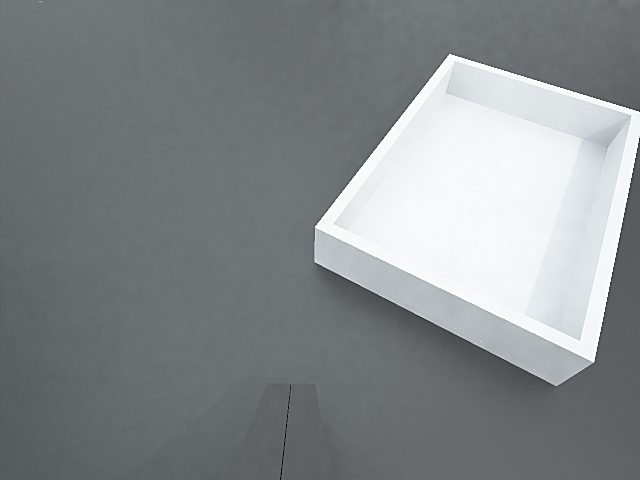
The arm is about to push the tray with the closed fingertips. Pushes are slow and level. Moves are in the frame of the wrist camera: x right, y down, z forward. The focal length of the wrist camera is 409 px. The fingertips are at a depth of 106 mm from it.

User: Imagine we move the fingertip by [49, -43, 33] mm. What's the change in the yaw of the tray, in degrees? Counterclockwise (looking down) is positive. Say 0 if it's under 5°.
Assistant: 0

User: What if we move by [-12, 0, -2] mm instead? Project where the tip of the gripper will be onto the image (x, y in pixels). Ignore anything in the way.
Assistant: [242, 410]

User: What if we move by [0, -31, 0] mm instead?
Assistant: [291, 287]

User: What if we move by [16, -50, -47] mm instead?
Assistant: [382, 190]

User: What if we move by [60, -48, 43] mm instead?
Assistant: [465, 226]

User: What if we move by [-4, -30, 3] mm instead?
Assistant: [276, 291]
